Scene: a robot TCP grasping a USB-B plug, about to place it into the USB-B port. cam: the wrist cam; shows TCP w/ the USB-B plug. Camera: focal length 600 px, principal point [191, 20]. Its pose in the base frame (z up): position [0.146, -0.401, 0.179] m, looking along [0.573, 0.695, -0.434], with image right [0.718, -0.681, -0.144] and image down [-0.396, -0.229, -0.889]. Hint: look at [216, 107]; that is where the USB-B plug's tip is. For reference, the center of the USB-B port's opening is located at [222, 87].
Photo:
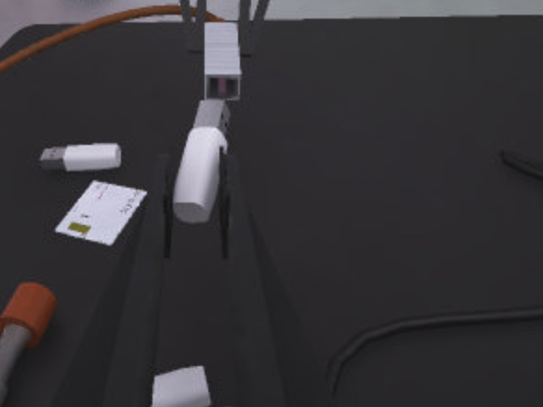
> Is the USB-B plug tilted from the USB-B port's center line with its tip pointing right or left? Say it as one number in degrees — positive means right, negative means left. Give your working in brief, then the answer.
Tip at [216, 107]
30 mm back along its center line: [195, 190]
If it were straight, that would be at [218, 190]
The difference has a component of 23.0 px left
At about 3.72 px/mm, that's 23.0 / 3.72 = 6.2 mm
Its rear end leans asin(6.2 / 30) = 12° that way, so its tip points right
So: 12

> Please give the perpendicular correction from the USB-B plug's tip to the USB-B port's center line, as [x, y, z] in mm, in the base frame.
[1.0, -2.4, 4.2]

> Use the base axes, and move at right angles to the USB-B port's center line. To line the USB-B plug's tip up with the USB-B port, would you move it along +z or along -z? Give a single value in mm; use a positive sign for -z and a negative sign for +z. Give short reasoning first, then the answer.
Move right ≈ 2.0 mm, along [0.70, -0.70, -0.10]
Move to the far side ≈ -4.5 mm, along [0.09, 0.22, -0.97]
z: 2.0 × -0.1 + -4.5 × -0.97 = 4.2 mm
So: -4.2

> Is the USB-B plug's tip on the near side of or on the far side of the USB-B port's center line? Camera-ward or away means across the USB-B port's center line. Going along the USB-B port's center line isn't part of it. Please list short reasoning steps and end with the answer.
Tip at [216, 107], USB-B port at [222, 87]
Gap along the axis ≈ 4.0 mm
Pushed straight in, it lands at [216, 98]
Its miss has a component of 10.2 px to the far side
Scale that way ≈ 2.27 px/mm
Offset = 10.2 / 2.27 = 4.5 mm
So: far side

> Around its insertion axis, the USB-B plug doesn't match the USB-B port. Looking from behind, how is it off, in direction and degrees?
Counter-clockwise by 22°

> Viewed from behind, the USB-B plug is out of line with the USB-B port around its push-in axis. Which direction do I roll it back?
Clockwise

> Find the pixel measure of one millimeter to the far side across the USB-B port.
2.3

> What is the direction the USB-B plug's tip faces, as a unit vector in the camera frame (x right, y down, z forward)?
[0.22, -0.64, 0.74]

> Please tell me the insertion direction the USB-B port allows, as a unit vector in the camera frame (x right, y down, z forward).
[0.01, -0.63, 0.78]

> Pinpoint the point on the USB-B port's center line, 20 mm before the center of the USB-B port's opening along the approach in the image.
[224, 138]

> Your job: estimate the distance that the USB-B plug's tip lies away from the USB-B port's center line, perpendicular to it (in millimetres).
4.9 mm
